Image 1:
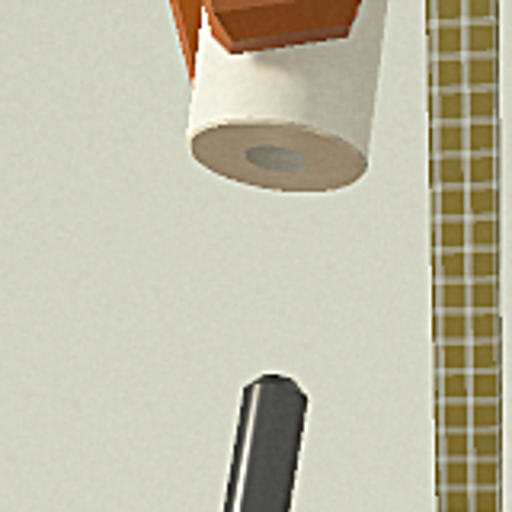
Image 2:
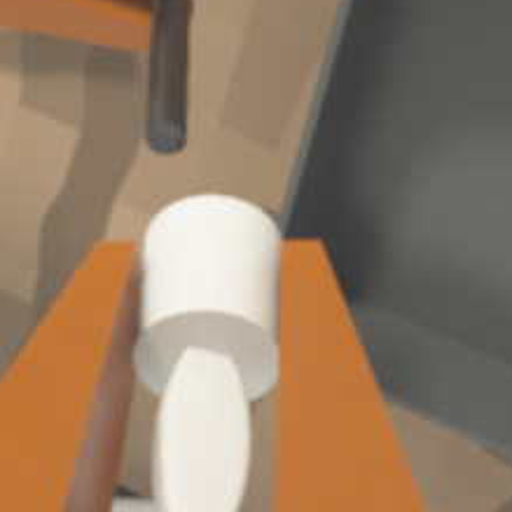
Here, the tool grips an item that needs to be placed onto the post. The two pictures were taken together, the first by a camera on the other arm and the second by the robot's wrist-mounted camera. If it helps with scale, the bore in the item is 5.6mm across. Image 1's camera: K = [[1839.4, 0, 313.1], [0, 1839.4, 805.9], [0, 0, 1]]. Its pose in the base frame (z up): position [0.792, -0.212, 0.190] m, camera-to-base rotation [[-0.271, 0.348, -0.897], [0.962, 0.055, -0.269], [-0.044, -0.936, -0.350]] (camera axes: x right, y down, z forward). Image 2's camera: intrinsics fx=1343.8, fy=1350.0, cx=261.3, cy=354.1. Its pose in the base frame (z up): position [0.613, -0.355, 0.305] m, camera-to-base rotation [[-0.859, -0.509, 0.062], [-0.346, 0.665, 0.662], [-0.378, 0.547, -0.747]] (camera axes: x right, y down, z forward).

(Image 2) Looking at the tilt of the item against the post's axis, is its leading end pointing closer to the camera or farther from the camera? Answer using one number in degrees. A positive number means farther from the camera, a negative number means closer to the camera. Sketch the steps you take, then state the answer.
If it were straight, the item would be seen about 46° from end-on
It's seen about 43° from end-on
Its back end leans 46 - 43 = 3° closer to the camera, so its leading end points farther from the camera
Answer: 3
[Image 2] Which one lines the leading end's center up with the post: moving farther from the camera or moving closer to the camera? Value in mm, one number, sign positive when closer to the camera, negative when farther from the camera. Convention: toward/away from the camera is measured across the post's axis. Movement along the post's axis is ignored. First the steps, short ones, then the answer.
Image 2: leading end at (214, 246), post at (165, 145)
Image 1: leading end at (276, 159), post at (278, 380)
Let g be the gap along the axis, d the offset away from image 2's camera, and s the offset to the right in image 2
s ≈ 6.1 mm
In image 2 it looks 10.9 mm out along the axis: 0.66 g + 0.75 d - 0.02 s = 10.9
In image 1 it looks 18.0 mm out along the axis: 0.96 g + 0.01 d - 0.28 s = 18.0
Solving: g = 20.6 mm, d = -3.4 mm
Answer: -3.4
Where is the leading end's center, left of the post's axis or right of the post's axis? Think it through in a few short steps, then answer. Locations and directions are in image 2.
Leading end at (214, 246), post at (165, 145)
Gap along the axis ≈ 20.6 mm
Pushed straight on, it lands at (215, 125)
Its miss has a component of 49.2 px right
Scale that way ≈ 8.09 px/mm
Offset = 49.2 / 8.09 = 6.1 mm
Answer: Right
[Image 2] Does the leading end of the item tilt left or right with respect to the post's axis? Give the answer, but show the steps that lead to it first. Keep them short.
Leading end at (214, 246)
30 mm back along its center line: (201, 457)
If it were straight, that would be at (212, 465)
The difference has a component of 11.6 px left
At about 10.15 px/mm, that's 11.6 / 10.15 = 1.1 mm
Its back end leans asin(1.1 / 30) = 2° that way, so its leading end points right
Answer: Right
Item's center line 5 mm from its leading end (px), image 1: (283, 101)
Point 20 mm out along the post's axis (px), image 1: (318, 143)
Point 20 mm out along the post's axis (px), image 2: (160, 262)
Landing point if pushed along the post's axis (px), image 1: (237, 394)
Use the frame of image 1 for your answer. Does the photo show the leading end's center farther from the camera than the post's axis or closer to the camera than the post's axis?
Farther
